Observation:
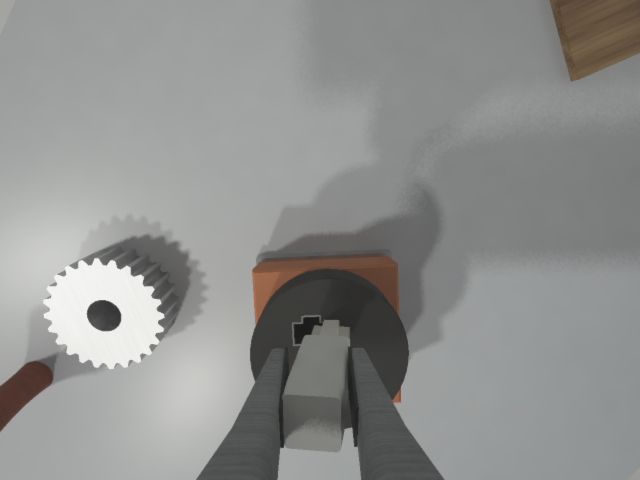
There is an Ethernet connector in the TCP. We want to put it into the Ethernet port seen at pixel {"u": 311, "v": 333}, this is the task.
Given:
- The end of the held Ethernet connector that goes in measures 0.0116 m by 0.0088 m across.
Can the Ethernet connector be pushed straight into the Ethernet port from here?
Not yet. Tilt the Ethernet connector's back end 8° right and 5° to the near side, pivoting on its tip. Twist it 2° counterclockwise, as seen from its back end. Move the Ethernet connector 0.007 m left. Then slide it straight in.

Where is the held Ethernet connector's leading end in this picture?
(331, 335)

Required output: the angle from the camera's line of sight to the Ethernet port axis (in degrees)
19°

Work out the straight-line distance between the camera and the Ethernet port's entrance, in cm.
13.8 cm

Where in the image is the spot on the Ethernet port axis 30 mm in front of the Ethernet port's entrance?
(310, 371)

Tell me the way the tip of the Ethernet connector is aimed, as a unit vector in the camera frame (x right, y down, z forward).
[0.13, -0.19, 0.97]

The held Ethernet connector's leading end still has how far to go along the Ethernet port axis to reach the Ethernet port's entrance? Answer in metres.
0.003 m

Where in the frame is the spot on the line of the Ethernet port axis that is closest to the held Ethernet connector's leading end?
(311, 336)

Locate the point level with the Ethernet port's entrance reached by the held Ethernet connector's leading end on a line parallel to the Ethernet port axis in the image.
(331, 332)
